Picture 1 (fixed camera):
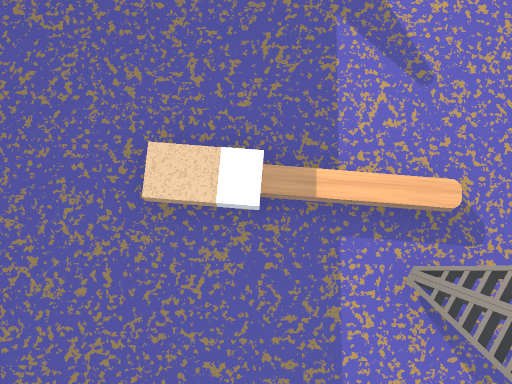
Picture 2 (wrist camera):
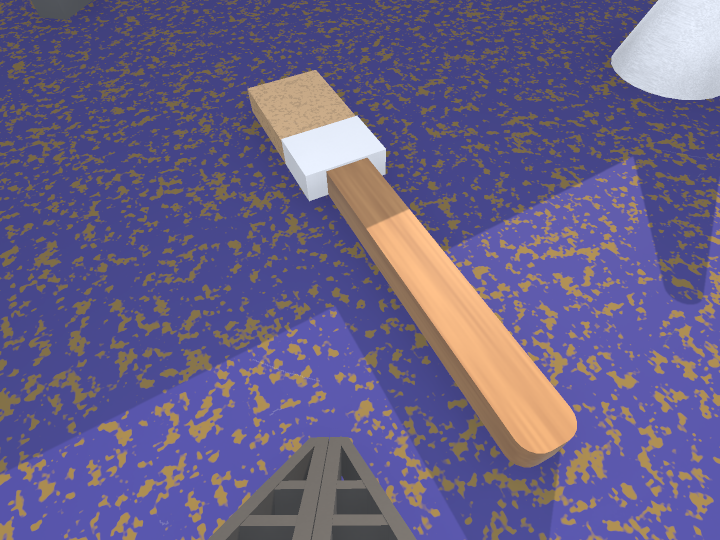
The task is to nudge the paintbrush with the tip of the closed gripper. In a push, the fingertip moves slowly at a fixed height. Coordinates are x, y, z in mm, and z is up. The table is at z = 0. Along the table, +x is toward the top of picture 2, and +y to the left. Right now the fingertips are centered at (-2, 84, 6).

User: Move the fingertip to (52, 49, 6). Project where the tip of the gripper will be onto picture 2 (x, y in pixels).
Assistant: (443, 282)

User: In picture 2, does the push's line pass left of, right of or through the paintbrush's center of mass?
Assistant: Right of it

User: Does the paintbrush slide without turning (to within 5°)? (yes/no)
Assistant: no
